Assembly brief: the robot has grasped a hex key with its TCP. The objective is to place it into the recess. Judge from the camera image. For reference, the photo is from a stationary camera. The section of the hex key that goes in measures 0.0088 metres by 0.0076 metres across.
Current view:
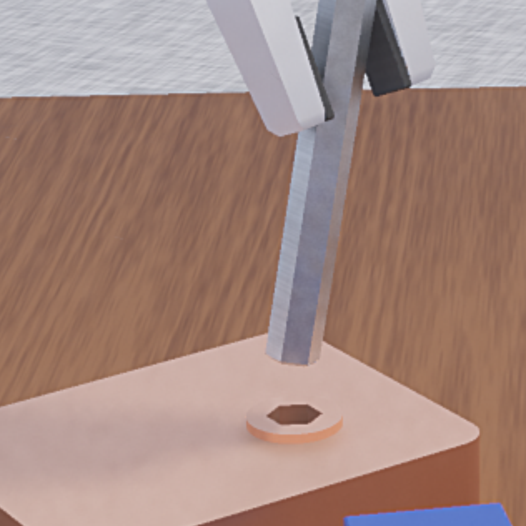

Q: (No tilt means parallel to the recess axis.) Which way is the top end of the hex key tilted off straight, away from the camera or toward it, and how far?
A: Away from the camera, 7 degrees

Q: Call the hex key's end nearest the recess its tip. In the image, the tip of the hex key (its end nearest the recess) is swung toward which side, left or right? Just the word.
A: left

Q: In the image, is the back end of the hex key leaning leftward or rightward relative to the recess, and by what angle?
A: Rightward, 10°
